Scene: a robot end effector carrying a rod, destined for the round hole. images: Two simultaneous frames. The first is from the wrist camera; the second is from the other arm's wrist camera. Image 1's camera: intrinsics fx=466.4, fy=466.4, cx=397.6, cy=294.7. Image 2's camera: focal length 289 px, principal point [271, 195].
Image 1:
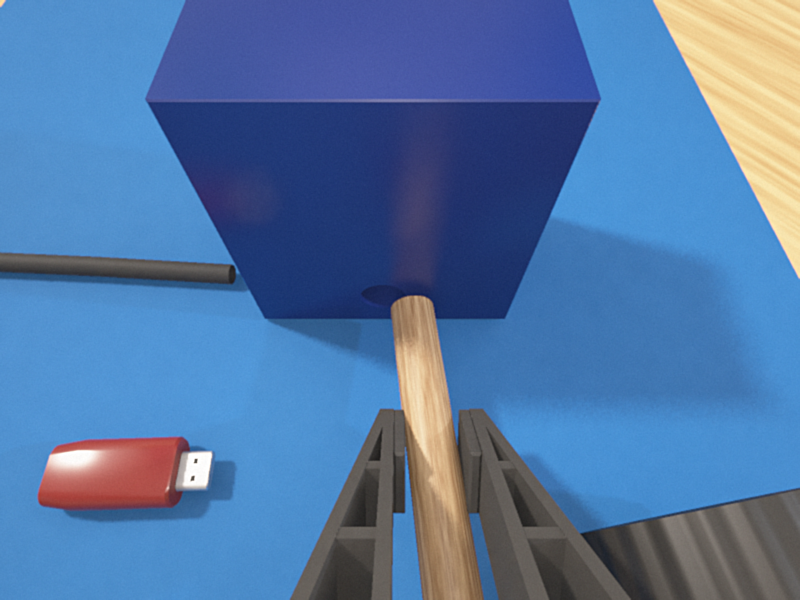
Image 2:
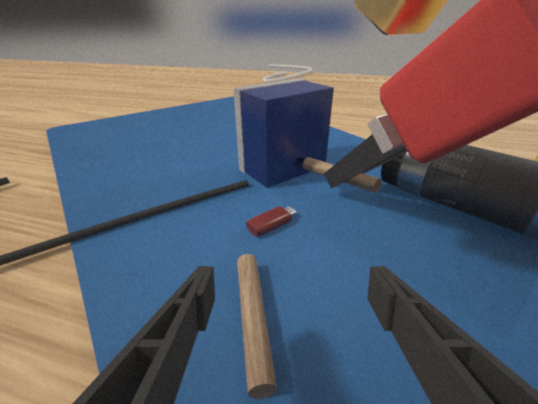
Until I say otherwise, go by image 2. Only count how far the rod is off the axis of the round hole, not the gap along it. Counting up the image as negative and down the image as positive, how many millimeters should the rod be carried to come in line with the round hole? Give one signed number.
+3 mm
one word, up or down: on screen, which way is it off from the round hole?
up
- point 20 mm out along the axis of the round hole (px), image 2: [315, 172]
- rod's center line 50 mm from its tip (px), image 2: [359, 180]
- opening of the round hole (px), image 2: [298, 163]
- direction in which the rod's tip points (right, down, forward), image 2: [-0.65, -0.31, 0.69]
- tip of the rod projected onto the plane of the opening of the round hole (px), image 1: [411, 298]
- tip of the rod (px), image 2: [307, 163]
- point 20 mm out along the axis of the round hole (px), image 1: [381, 373]
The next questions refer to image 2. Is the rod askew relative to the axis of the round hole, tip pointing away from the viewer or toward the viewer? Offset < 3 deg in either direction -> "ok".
ok
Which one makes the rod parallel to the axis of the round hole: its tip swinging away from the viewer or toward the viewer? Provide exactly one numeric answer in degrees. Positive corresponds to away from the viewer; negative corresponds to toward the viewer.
1.3
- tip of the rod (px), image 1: [411, 308]
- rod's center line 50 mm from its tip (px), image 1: [443, 533]
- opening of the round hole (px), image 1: [383, 296]
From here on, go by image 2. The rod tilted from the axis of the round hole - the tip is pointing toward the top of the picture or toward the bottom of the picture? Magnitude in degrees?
down, 8.0 deg
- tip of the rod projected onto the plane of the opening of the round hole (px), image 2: [305, 162]
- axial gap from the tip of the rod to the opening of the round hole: 3 mm
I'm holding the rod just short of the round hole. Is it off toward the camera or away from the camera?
It's off away from the camera.
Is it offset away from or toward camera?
Away
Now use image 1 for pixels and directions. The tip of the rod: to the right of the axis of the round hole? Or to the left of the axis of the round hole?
right
